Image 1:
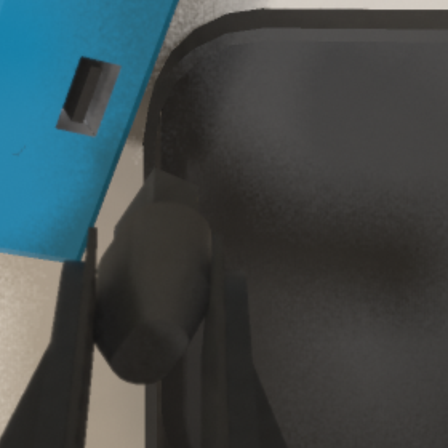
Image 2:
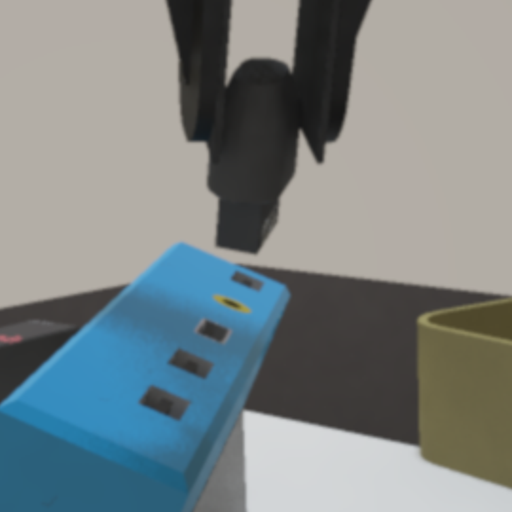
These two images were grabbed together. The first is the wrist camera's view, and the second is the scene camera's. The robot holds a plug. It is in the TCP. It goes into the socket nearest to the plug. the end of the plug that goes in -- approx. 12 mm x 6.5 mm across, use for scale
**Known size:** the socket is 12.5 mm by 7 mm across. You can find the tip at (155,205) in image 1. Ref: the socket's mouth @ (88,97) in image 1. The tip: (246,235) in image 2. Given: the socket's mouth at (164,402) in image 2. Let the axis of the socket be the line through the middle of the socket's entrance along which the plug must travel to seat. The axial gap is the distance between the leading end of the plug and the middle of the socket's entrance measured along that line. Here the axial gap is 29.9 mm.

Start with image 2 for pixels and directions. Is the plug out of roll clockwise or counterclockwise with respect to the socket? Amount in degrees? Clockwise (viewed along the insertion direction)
5° clockwise
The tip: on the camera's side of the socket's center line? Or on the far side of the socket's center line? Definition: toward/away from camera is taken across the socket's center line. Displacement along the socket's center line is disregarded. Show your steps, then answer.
Image 2: tip at (246,235), socket at (164,402)
Image 1: tip at (155,205), socket at (88,97)
Let g be the gap along the axis, d the offset away from image 2's camera, and s the offset to the right in image 2
s ≈ 1.8 mm
In image 2 it looks 27.8 mm out along the axis: 0.96 g + 0.28 d = 27.8
In image 1 it looks -1.1 mm across the axis (right is positive): 0.75 d + 0.66 s = -1.1
Solving: g = 29.8 mm, d = -3.1 mm
=> camera's side
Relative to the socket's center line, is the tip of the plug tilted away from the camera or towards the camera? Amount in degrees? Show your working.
If it were straight, the plug would be seen about 80° from end-on
It's seen about 64° from end-on
Its tail end leans 80 - 64 = 16° towards the camera, so its tip points away from the camera
=> 16° away
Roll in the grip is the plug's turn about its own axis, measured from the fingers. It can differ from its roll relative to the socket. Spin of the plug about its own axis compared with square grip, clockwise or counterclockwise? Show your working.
Across its tip, its midline runs from (226,231) to (267,239)
Square in the fingers, that would run from (225,235) to (268,235)
So it's rolled about 25° clockwise
=> clockwise
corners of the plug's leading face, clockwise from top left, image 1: (154,166), (198,184), (156,243), (114,226)
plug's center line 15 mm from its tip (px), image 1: (152,284)
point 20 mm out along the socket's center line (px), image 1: (127,152)
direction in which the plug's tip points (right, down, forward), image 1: [0.03, -0.56, 0.83]
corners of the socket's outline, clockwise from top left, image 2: (151,384), (191,401), (179,421), (137,403)
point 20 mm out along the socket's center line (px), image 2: (212,286)
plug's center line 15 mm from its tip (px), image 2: (254,143)
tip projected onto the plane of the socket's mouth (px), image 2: (173,411)
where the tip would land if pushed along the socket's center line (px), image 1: (93,116)
